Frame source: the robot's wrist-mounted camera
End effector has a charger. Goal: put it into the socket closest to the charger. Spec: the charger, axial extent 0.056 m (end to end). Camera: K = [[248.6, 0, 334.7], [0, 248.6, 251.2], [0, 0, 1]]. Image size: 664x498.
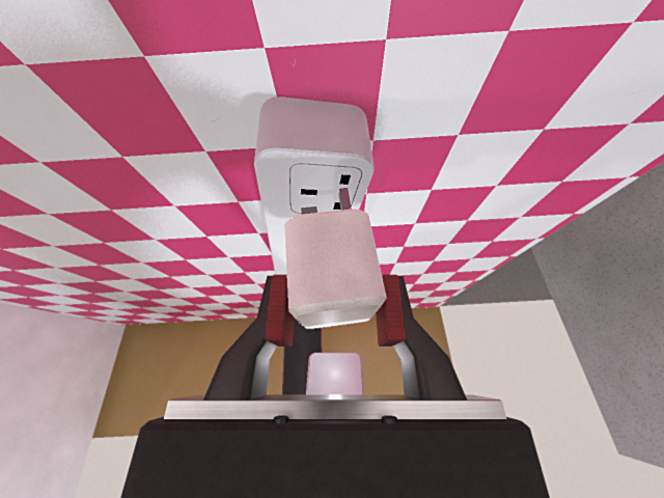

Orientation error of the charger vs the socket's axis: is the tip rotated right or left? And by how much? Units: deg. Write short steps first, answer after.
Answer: Tip at (323, 207)
50 mm back along its center line: (336, 304)
If it were straight, that would be at (327, 304)
The difference has a component of 9.0 px right
At about 2.34 px/mm, that's 9.0 / 2.34 = 3.8 mm
Its rear end leans asin(3.8 / 50) = 4° that way, so its tip points left
Answer: Left, 4°
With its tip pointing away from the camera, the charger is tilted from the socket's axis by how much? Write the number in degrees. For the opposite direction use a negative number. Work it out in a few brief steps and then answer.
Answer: Tip at (323, 207)
50 mm back along its center line: (336, 304)
If it were straight, that would be at (327, 304)
The difference has a component of 0.5 px away from the camera
At about 0.54 px/mm, that's 0.5 / 0.54 = 0.9 mm
Its rear end leans asin(0.9 / 50) = 1° that way, so its tip points towards the camera
Answer: -1
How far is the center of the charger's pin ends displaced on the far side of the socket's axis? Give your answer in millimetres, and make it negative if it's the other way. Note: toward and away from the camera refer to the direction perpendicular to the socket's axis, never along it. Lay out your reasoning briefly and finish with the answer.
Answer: Tip at (323, 207), socket at (323, 192)
Gap along the axis ≈ 8.9 mm
Pushed straight in, it lands at (323, 192)
Its miss has a component of 0.0 px towards the camera
Scale that way ≈ 1.22 px/mm
Offset = 0.0 / 1.22 = 0.0 mm
Answer: 0.0
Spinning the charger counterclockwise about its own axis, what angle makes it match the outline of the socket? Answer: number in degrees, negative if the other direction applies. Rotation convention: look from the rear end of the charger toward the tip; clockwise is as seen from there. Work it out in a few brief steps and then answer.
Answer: Across its tip, its midline runs from (301, 209) to (346, 204)
Matched to the socket, that would run from (301, 207) to (345, 206)
So it's rolled about 8° counterclockwise
Answer: -8
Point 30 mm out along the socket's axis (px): (325, 243)
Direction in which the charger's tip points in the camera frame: [-0.13, -0.91, 0.40]
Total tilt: 5°
